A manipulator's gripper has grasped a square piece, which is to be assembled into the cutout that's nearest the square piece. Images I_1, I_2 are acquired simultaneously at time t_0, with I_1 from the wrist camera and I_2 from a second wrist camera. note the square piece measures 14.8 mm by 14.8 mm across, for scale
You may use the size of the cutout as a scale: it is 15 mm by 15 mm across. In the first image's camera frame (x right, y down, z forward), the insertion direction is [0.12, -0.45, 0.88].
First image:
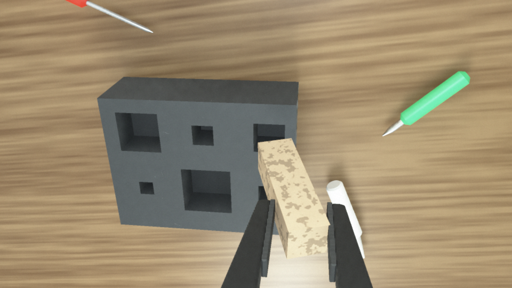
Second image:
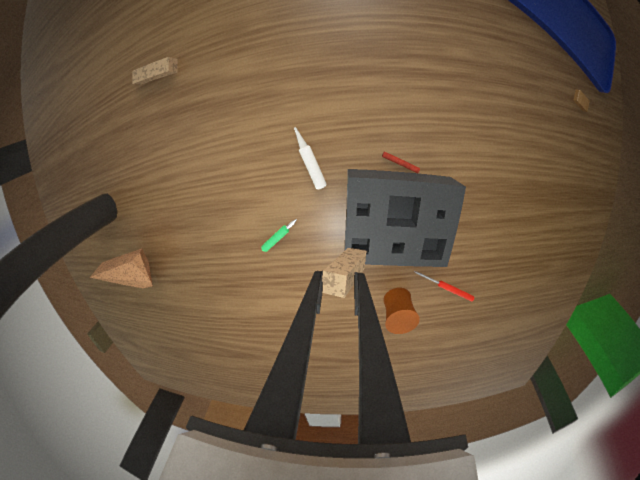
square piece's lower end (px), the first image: (274, 153)
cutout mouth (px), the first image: (268, 138)
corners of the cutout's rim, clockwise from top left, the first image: (253, 123), (285, 124), (284, 153), (253, 151)
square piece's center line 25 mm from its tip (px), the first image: (289, 192)
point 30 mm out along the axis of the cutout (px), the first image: (262, 170)
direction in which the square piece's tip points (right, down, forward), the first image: [-0.20, -0.60, 0.77]
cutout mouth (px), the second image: (360, 246)
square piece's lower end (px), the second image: (356, 258)
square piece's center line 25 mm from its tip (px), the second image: (346, 269)
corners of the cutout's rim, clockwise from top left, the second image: (351, 237), (370, 238), (368, 254), (350, 253)
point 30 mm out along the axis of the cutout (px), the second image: (362, 266)
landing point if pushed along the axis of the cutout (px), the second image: (355, 247)
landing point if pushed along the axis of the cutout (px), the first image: (277, 136)
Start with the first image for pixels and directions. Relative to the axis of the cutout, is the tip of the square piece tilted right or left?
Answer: left
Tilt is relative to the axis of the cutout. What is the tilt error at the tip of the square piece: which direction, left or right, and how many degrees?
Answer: Left, 20°
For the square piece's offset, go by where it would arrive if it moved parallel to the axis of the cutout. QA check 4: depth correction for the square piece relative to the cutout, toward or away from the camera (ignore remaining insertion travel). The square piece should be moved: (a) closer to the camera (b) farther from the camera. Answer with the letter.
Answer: b
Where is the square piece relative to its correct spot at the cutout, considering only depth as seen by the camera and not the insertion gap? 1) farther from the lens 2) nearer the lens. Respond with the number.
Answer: 2
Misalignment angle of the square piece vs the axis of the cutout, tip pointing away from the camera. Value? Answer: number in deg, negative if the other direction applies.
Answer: -8
